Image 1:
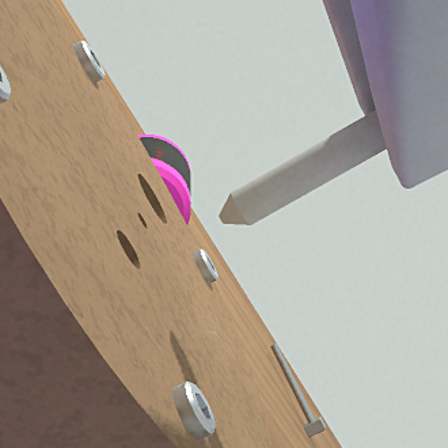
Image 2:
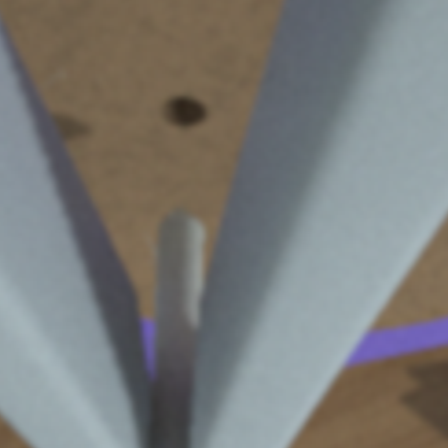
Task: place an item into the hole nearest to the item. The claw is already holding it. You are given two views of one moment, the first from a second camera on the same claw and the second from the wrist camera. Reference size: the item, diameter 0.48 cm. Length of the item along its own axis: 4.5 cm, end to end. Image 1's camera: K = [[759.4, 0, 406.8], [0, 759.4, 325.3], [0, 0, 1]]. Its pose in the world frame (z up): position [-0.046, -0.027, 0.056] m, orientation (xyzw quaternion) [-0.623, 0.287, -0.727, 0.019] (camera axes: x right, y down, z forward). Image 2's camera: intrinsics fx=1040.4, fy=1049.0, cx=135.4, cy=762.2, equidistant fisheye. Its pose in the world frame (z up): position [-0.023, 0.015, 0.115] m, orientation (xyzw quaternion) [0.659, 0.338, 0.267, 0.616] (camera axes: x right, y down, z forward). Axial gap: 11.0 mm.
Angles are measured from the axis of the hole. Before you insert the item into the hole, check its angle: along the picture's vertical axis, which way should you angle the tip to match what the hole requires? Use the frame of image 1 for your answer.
Up
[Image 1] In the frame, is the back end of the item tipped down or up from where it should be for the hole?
up
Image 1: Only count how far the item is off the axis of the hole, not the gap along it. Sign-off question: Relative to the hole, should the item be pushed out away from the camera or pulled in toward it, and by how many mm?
In toward the camera, 3.5 mm
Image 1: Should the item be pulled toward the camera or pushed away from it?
pulled
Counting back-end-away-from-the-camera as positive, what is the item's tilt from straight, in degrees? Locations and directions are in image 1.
-4 degrees
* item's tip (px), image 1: [221, 219]
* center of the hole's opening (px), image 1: [128, 249]
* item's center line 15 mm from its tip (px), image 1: [325, 160]
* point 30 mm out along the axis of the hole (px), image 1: [355, 141]
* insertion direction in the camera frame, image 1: [-0.90, 0.44, -0.06]
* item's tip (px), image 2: [180, 209]
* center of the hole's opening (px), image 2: [183, 112]
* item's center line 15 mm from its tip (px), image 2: [177, 321]
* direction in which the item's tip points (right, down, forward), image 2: [0.04, -0.98, 0.19]
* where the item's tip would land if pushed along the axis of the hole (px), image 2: [185, 133]
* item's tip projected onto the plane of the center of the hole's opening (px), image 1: [140, 258]
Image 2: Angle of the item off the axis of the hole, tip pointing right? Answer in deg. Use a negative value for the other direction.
-1
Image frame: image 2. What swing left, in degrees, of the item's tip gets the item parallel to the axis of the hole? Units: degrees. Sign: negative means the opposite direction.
-1
